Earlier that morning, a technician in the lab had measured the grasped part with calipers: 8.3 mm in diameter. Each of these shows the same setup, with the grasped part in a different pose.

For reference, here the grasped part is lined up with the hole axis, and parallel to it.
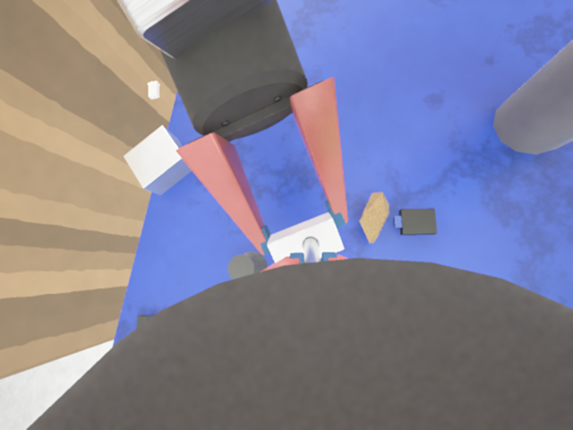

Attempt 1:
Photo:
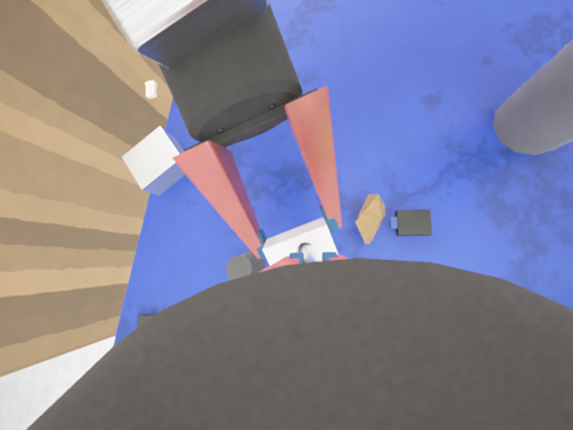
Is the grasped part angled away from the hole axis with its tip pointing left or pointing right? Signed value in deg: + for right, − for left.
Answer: -3
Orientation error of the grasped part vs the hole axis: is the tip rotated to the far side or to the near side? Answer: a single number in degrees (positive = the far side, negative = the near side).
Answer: 10

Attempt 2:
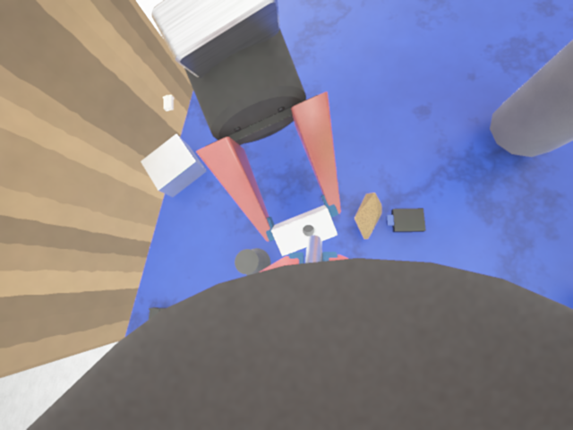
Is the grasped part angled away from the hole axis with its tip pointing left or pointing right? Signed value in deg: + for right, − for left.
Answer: 3
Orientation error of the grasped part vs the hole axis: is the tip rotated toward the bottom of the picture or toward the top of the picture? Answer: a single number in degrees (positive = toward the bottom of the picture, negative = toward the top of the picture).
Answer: -7

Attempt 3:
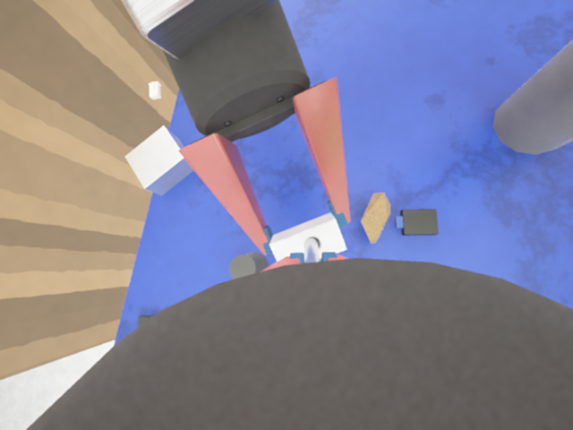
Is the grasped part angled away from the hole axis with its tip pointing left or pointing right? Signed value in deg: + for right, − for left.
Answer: 0
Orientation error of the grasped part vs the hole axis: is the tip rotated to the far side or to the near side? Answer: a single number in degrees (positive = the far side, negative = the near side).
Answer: 0

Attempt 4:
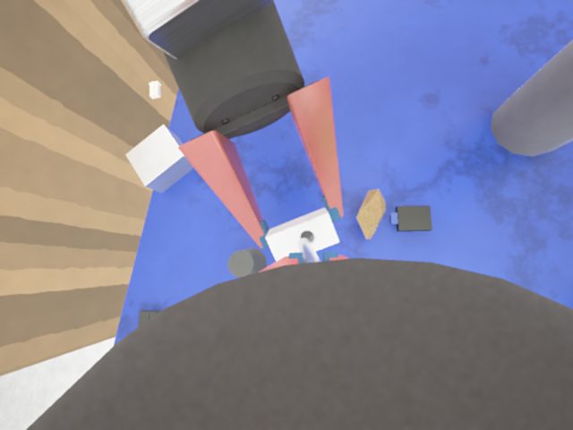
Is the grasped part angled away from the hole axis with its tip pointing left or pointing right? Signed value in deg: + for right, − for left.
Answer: -7
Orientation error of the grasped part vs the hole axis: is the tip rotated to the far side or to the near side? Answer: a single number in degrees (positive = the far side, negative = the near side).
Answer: -1

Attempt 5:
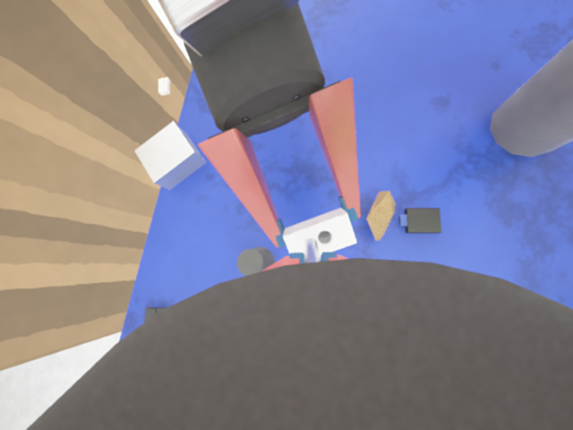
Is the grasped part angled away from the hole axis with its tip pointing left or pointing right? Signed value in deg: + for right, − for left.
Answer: 0
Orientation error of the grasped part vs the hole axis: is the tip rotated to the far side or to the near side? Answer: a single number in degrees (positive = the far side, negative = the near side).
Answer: 0

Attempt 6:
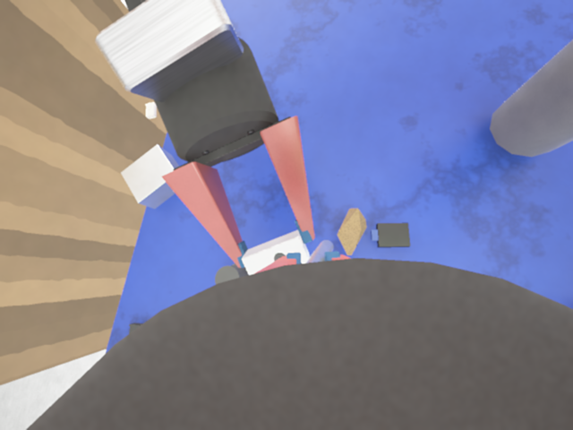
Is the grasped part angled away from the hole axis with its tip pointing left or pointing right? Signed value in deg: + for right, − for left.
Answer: 16
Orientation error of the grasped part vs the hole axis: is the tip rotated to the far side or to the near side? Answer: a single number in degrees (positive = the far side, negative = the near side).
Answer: 1

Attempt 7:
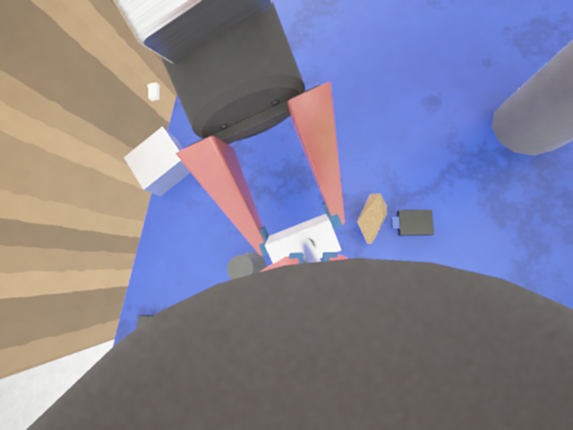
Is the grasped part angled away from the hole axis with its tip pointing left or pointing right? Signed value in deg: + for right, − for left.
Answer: -5
